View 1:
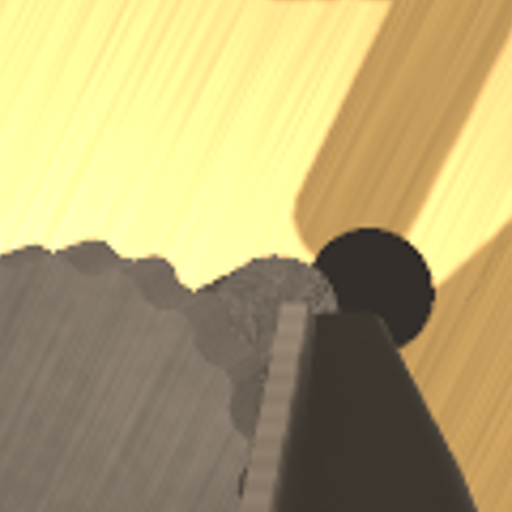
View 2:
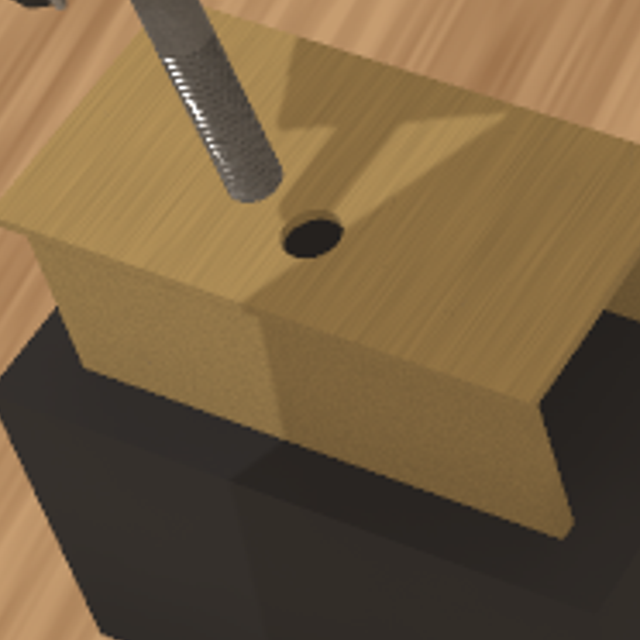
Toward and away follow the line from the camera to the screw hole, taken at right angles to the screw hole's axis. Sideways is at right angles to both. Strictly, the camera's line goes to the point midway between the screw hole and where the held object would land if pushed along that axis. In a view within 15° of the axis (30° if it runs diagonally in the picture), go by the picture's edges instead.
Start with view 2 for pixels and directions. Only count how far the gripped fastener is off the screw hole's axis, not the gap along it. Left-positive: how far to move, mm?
-4.6 mm

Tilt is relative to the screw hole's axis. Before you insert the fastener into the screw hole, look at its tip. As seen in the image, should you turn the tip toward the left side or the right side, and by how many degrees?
The left side, 5 degrees
